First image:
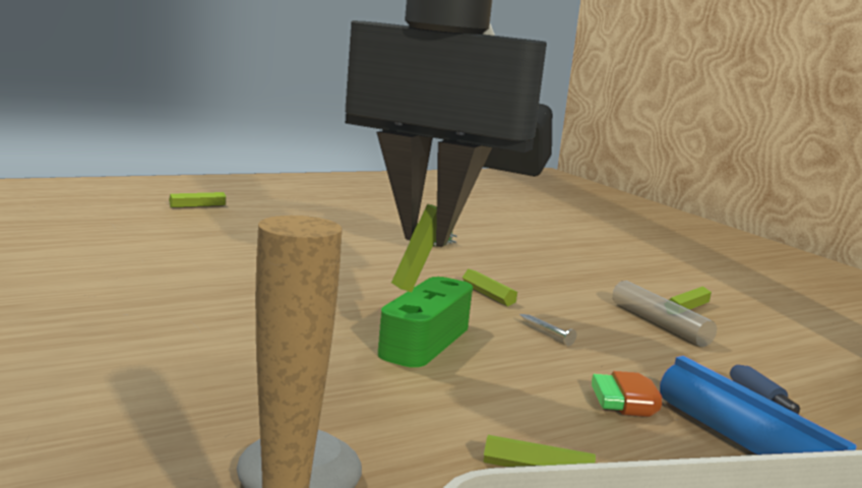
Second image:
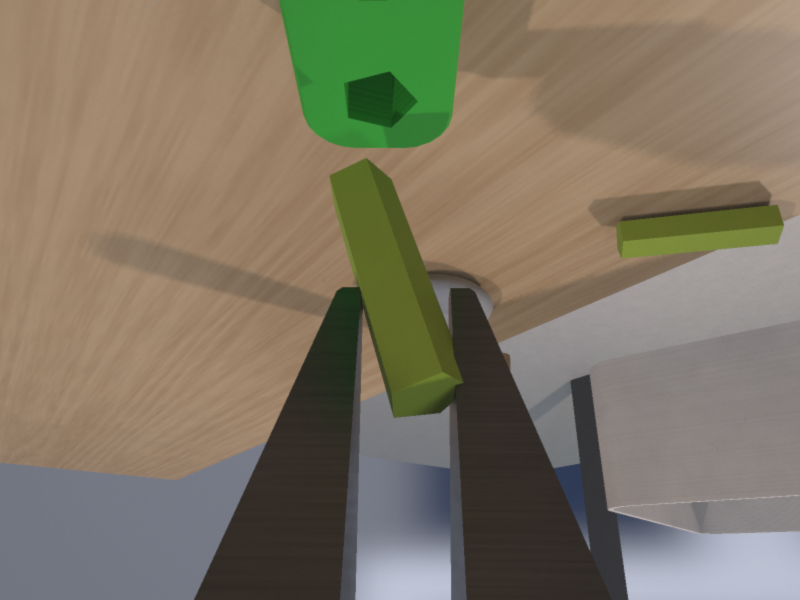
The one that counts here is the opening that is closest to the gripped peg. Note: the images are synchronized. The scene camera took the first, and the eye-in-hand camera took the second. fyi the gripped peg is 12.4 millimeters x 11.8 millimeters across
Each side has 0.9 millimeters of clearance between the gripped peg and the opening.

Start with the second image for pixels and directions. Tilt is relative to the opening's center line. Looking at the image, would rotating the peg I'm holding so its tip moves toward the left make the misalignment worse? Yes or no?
Yes
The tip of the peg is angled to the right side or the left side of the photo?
It is angled to the left side.
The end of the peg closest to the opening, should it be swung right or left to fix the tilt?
It should be swung right.
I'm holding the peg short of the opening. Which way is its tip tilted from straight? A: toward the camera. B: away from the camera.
B
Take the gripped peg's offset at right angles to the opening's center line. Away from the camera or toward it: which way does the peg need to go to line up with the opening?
toward
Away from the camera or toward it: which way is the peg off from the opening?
away
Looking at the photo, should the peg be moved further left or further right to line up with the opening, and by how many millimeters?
Further right, 3.0 mm
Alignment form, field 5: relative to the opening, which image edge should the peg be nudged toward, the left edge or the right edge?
Right edge
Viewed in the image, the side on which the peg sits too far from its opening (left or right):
Left
